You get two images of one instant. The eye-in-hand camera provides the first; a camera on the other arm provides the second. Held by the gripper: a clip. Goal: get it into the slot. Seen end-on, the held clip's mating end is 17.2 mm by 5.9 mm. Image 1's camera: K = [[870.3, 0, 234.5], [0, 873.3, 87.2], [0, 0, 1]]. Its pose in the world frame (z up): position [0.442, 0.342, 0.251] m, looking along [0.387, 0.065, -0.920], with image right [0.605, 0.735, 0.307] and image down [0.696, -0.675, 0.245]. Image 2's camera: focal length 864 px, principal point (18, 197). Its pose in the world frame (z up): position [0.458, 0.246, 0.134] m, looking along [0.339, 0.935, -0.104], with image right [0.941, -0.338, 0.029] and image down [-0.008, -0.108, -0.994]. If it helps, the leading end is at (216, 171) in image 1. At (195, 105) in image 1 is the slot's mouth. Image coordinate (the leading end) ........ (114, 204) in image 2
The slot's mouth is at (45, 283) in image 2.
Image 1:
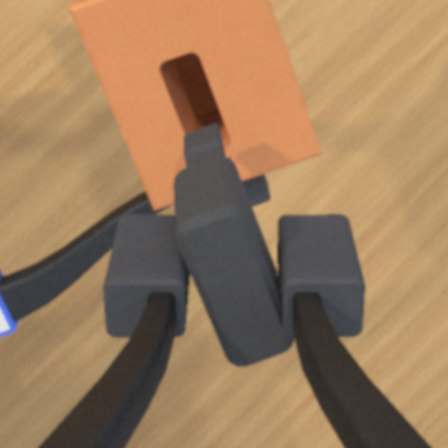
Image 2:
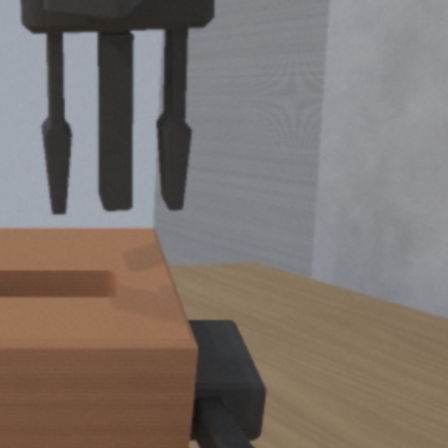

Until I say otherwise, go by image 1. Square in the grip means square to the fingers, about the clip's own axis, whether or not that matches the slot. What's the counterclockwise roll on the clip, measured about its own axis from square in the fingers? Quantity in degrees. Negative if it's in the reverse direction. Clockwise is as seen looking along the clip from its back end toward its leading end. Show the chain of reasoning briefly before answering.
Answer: Across its leading end, its midline runs from (199, 177) to (233, 164)
Square in the fingers, that would run from (198, 171) to (234, 170)
So it's rolled about 20° counterclockwise
So: 20
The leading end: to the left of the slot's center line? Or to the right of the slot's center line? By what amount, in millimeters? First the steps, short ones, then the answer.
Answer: Leading end at (216, 171), slot at (195, 105)
Gap along the axis ≈ 10.4 mm
Pushed straight in, it lands at (215, 146)
Its miss has a component of 19.2 px right
Scale that way ≈ 5.79 px/mm
Offset = 19.2 / 5.79 = 3.3 mm
So: Right, 3.3 mm
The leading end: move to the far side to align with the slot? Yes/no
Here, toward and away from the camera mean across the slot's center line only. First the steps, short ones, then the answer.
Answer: Image 1: leading end at (216, 171), slot at (195, 105)
Image 2: leading end at (114, 204), slot at (45, 283)
Let g be the gap along the axis, d the offset away from image 1's camera, and s the offset to the right in image 1
s ≈ 3.3 mm
In image 1 it looks 10.6 mm out along the axis: 0.34 g + 0.94 d - 0.03 s = 10.6
In image 2 it looks 9.7 mm out along the axis: 0.89 g - 0.13 d + 0.44 s = 9.7
Solving: g = 10.4 mm, d = 7.6 mm
So: No
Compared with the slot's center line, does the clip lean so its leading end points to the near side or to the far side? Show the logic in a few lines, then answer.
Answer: If it were straight, the clip would be seen about 24° from end-on
It's seen about 22° from end-on
Its back end leans 24 - 22 = 2° to the near side, so its leading end points to the far side
So: Far side
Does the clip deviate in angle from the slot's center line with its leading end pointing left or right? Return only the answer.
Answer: Left
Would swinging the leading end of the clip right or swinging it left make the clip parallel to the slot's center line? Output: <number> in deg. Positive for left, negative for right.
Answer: -2
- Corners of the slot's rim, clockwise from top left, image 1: (156, 63), (196, 49), (233, 146), (194, 159)
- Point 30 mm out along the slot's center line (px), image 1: (194, 179)
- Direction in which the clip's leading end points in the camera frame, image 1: [-0.08, -0.27, 0.96]
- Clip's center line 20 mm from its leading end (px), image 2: (115, 38)
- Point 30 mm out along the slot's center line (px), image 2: (48, 44)
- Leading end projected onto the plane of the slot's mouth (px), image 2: (111, 280)
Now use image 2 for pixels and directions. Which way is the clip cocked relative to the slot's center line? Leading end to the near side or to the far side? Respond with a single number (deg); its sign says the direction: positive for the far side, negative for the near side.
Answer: -3
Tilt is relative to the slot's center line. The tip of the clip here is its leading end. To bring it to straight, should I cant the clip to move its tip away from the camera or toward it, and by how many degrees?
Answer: Tip away from the camera, 3°
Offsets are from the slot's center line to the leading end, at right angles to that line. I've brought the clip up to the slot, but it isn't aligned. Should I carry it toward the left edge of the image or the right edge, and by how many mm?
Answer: The left edge, 8.2 mm
